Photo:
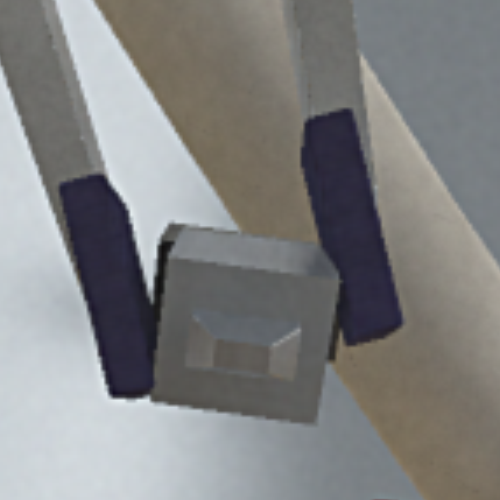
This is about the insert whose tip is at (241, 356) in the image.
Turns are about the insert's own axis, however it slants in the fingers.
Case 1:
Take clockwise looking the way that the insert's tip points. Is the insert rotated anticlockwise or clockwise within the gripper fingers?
anticlockwise
